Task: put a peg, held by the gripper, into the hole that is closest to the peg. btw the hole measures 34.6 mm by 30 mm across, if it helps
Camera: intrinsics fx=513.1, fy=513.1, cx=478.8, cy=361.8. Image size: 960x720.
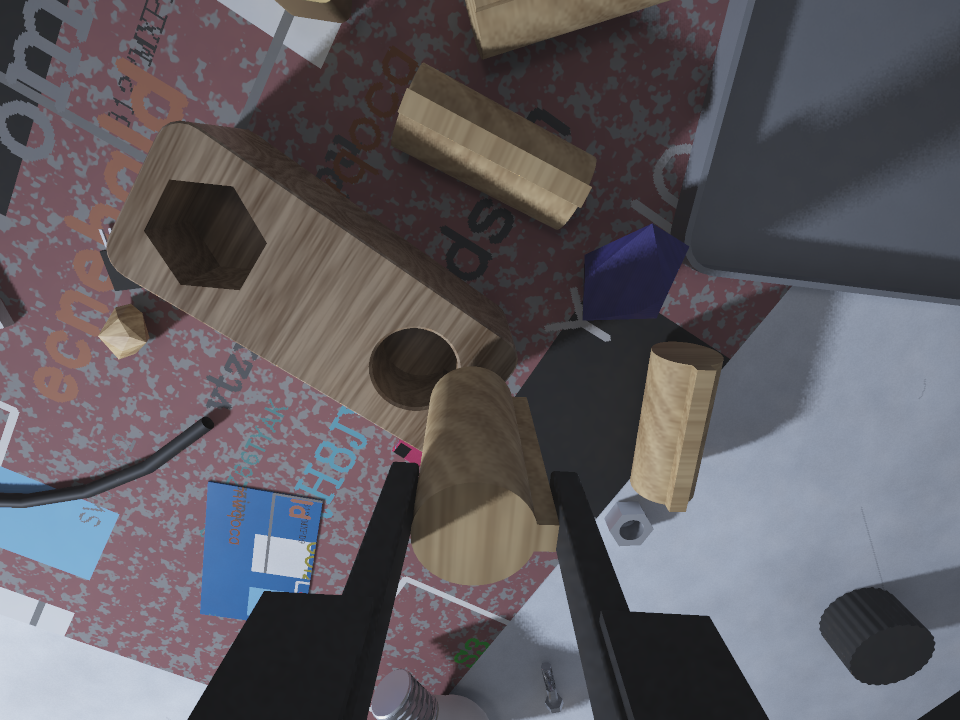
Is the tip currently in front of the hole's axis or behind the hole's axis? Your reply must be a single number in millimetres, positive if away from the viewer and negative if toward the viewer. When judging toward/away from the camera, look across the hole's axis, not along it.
8.7
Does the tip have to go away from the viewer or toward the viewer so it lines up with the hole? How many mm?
toward, 8.7 mm
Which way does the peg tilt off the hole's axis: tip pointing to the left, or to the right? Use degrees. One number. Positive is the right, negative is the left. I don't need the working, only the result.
1
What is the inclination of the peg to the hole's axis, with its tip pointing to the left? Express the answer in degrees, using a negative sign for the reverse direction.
-1
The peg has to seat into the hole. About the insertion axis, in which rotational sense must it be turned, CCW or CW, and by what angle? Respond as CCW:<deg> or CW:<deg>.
CW:33
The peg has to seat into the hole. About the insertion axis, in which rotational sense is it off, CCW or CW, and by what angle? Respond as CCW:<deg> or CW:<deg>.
CCW:33
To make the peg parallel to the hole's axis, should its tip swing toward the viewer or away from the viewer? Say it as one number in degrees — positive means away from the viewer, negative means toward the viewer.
0
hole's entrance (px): (415, 369)
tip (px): (471, 404)
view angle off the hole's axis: 23°
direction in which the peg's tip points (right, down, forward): [-0.02, -0.36, 0.93]
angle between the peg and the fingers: 7°
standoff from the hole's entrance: 7.6 mm
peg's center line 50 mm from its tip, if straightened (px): (477, 493)
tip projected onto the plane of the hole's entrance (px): (470, 395)
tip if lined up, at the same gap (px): (413, 378)
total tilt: 1°
